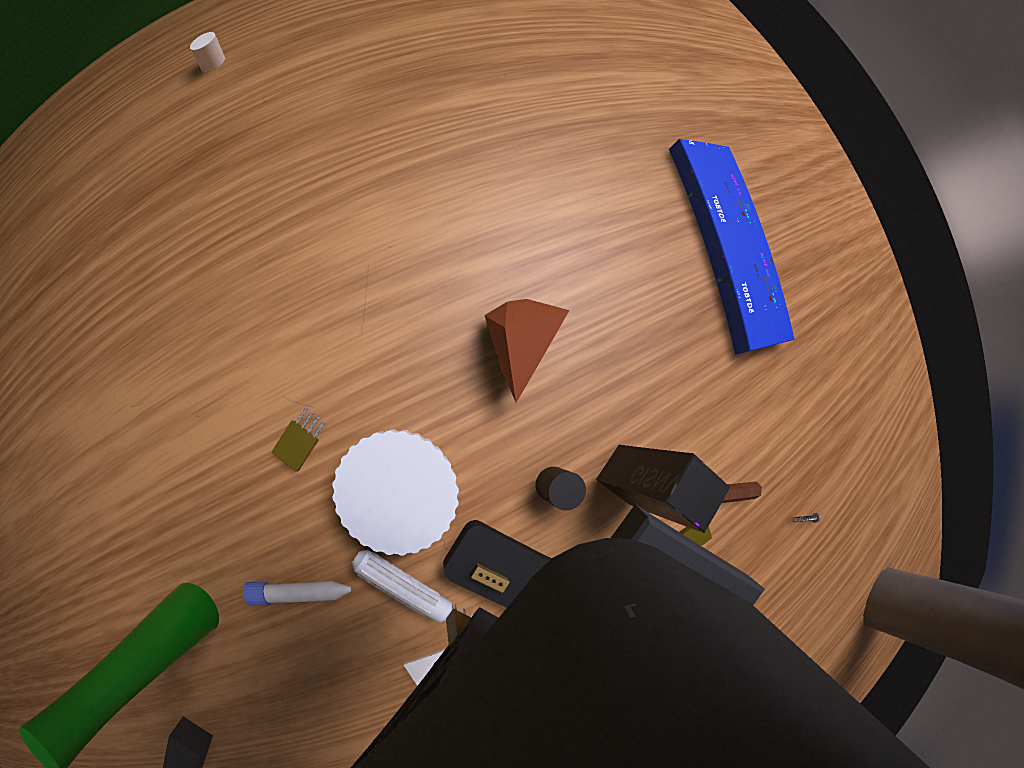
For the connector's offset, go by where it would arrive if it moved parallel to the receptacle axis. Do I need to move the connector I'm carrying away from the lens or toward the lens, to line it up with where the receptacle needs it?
I need to move it away from the lens.

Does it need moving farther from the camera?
Yes.

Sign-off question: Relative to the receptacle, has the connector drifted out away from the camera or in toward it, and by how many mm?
In toward the camera, 12 mm

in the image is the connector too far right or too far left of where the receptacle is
too far left

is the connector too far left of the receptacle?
yes
